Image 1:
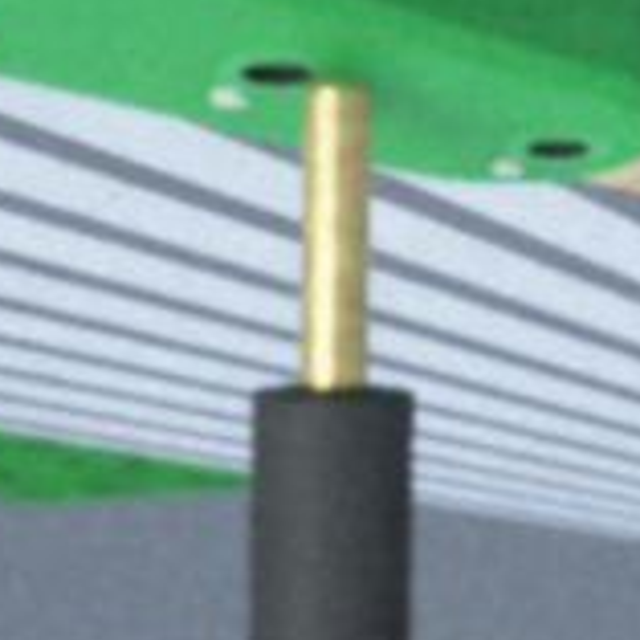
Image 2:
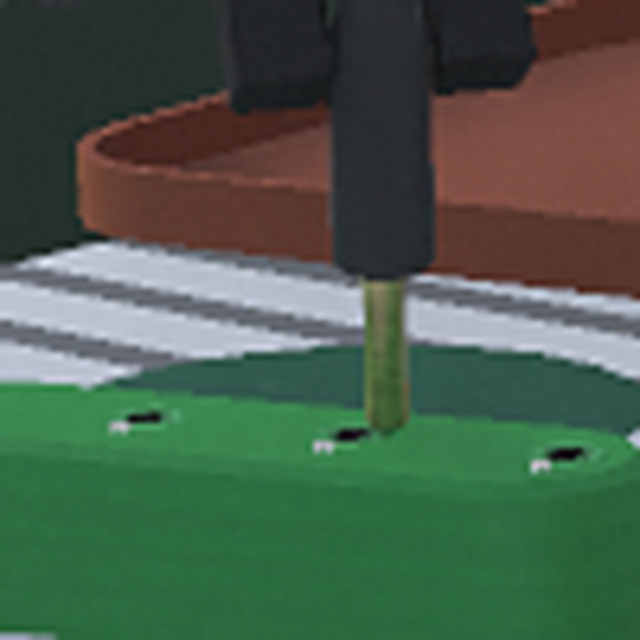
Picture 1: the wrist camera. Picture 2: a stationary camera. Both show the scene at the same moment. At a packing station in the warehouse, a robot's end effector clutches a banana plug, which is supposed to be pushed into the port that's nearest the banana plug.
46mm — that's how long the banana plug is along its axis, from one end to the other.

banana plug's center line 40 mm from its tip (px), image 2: [378, 44]

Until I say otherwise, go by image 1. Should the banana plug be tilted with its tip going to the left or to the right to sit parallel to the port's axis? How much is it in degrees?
right, 1°
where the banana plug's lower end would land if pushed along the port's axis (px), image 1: [338, 71]
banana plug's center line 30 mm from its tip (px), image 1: [330, 598]
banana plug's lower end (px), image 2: [387, 424]
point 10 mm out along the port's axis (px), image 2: [344, 331]
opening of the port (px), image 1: [277, 74]
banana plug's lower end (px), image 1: [338, 80]
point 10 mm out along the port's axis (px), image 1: [271, 241]
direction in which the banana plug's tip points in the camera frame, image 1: [0.02, -1.00, -0.02]
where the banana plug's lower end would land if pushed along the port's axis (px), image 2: [387, 430]
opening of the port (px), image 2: [351, 435]
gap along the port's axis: 0.05 cm

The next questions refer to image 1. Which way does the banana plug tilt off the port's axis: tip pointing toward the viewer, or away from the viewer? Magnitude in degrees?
toward, 17°

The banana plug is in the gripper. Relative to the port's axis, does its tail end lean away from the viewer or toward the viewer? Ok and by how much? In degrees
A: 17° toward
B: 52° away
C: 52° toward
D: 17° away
D

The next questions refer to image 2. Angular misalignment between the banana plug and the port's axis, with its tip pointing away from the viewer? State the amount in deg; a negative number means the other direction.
+16

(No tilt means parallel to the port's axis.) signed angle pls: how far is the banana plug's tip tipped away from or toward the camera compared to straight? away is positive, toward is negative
+16°
